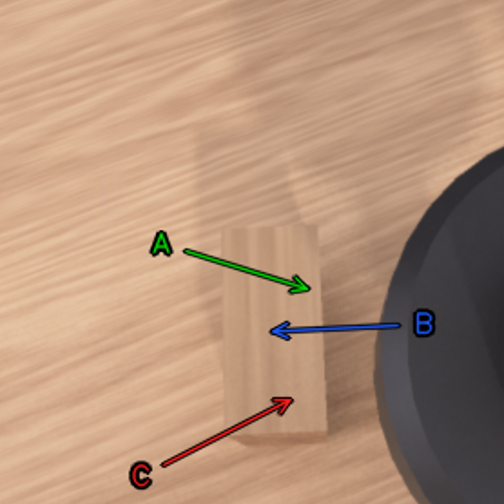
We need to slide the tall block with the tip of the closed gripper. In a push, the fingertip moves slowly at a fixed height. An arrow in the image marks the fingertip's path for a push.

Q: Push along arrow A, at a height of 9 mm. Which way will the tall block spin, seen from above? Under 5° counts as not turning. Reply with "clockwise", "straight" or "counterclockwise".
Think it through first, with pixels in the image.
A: The push goes from [185, 251] to [307, 288].
In the image, it goes mostly right.
The center of mass is at [279, 346]. Projected to the push's height, it's at [283, 357].
The push's line passes above the center of mass.
Pushing right, above the center of mass, turns it clockwise.
Answer: clockwise
